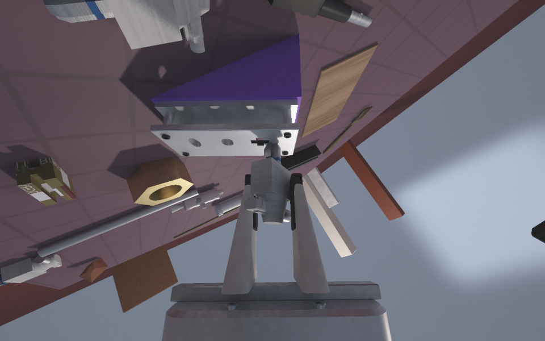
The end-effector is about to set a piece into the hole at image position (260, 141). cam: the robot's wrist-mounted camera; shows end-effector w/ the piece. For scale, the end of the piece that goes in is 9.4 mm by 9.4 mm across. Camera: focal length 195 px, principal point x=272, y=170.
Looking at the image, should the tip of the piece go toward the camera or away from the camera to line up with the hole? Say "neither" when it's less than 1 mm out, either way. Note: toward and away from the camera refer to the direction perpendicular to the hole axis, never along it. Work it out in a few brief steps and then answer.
Tip at x=272, y=145, hole at x=260, y=141
Gap along the axis ≈ 0.4 mm
Pushed straight in, it lands at x=272, y=144
Its miss has a component of 2.5 px away from the camera
Scale that way ≈ 0.74 px/mm
Offset = 2.5 / 0.74 = 3.4 mm
So: toward
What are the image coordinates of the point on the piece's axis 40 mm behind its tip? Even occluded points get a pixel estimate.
x=273, y=213
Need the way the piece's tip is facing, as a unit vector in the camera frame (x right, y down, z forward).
[-0.01, -0.93, 0.36]
